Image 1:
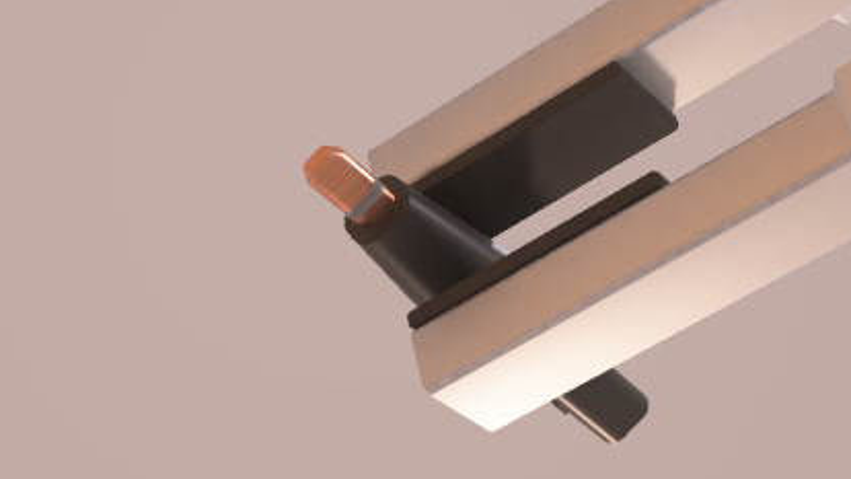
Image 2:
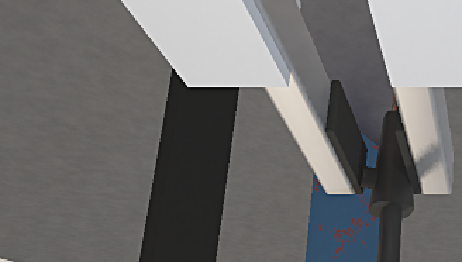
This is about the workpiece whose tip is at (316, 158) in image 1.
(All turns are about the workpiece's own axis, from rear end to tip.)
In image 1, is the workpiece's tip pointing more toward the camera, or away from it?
toward
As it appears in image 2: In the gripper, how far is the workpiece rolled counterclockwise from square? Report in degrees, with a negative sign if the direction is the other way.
-23
